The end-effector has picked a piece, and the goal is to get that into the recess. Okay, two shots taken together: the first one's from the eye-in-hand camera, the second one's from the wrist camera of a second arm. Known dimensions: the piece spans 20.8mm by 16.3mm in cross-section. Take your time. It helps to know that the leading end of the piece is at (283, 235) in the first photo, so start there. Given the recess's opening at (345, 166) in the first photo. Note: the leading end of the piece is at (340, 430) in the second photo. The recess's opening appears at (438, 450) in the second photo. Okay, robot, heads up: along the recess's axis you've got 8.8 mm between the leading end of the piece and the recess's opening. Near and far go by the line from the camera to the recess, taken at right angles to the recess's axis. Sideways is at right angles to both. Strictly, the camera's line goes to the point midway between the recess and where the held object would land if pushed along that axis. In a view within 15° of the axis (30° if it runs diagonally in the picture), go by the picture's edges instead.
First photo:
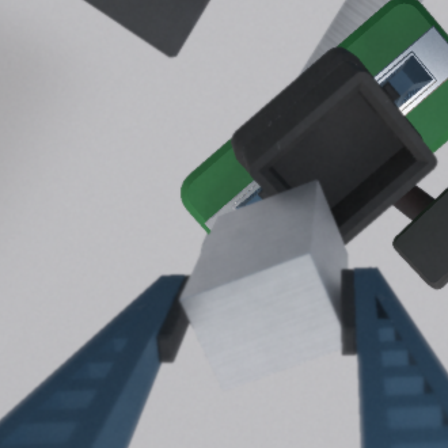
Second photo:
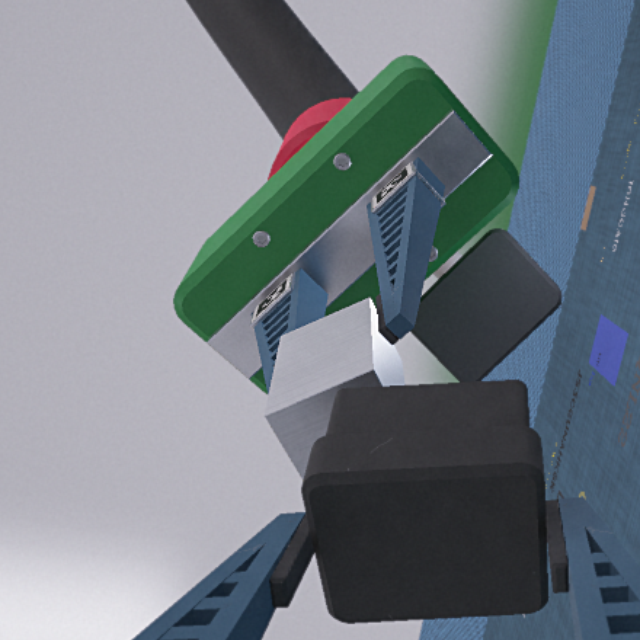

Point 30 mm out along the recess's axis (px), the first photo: (381, 213)
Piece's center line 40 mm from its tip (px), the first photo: (266, 319)
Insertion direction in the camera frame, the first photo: [-0.24, -0.31, 0.92]
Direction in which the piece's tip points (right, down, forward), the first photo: [-0.04, -0.28, 0.96]
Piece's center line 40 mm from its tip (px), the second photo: (342, 351)
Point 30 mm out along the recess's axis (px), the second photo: (444, 360)
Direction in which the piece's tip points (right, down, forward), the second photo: [0.17, 0.42, -0.89]
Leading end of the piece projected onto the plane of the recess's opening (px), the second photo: (333, 460)
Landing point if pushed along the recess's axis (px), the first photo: (277, 220)

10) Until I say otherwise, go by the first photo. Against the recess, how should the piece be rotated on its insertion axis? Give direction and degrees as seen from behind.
Anticlockwise 18°

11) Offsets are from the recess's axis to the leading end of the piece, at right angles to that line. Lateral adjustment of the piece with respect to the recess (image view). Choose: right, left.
Right

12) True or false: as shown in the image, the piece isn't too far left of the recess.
False

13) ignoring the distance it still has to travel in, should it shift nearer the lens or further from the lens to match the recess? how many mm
nearer the lens, 2.8 mm

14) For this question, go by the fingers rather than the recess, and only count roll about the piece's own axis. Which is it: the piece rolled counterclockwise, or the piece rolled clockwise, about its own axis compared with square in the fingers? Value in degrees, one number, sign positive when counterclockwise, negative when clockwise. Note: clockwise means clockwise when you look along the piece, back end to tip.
19

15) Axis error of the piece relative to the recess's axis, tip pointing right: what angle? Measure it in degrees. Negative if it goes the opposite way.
9

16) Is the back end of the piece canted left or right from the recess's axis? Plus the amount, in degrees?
Left, 9°

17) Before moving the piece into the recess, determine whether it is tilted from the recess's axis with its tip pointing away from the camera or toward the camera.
Away

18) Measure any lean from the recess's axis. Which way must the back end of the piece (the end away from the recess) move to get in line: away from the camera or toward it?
Away from the camera
